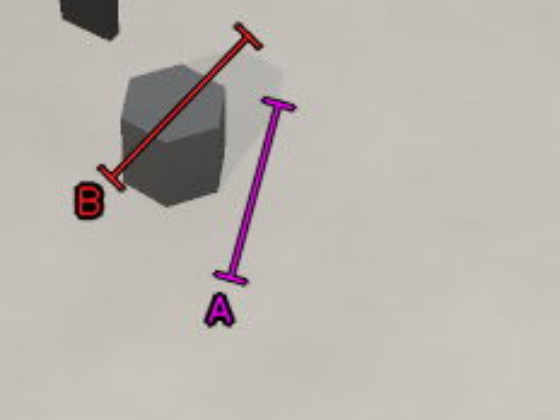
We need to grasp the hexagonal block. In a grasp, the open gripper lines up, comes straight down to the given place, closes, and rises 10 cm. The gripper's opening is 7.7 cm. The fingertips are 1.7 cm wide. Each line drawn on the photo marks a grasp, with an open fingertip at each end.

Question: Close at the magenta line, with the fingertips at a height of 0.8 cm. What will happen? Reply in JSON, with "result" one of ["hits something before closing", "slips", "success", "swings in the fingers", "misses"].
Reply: {"result": "misses"}
